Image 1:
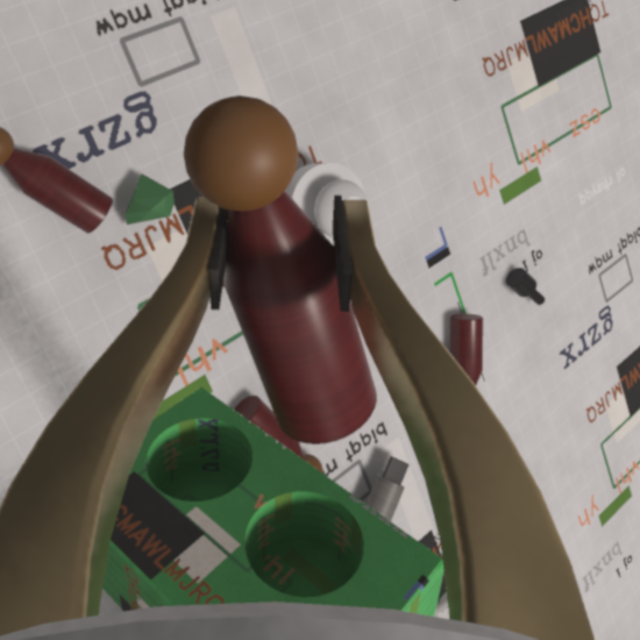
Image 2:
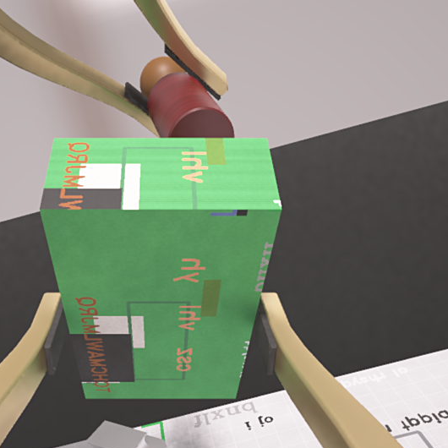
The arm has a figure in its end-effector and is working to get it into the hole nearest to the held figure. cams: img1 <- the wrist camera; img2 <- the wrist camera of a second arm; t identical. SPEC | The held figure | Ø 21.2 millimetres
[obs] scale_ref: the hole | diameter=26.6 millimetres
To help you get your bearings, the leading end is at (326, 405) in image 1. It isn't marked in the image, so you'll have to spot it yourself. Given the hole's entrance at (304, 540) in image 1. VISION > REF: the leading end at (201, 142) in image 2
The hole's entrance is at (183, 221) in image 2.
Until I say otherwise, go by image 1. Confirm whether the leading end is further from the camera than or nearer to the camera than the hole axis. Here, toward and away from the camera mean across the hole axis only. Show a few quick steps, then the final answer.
Image 1: leading end at (326, 405), hole at (304, 540)
Image 2: leading end at (201, 142), hole at (183, 221)
Let g be the gap along the axis, d the offset away from image 1's camera, and s the offset to the right in image 1
s ≈ 3.2 mm
In image 1 it looks 25.6 mm out along the axis: 0.59 g + 0.81 d - 0.01 s = 25.6
In image 2 it looks 23.5 mm out along the axis: 0.69 g - 0.48 d + 0.54 s = 23.5
Solving: g = 35.6 mm, d = 5.7 mm
Answer: further
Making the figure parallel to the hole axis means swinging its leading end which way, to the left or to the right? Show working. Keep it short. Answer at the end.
Leading end at (326, 405)
50 mm back along its center line: (256, 197)
If it were straight, that would be at (340, 188)
The difference has a component of 83.8 px to the left
At about 5.84 px/mm, that's 83.8 / 5.84 = 14.3 mm
Its back end leans asin(14.3 / 50) = 17° that way, so its leading end points to the right
Answer: left
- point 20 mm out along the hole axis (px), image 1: (307, 478)
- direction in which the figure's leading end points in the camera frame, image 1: [0.27, 0.84, 0.48]
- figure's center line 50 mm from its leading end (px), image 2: (168, 90)
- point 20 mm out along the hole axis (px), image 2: (181, 172)
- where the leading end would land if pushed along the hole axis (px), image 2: (207, 224)
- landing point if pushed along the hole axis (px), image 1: (319, 519)
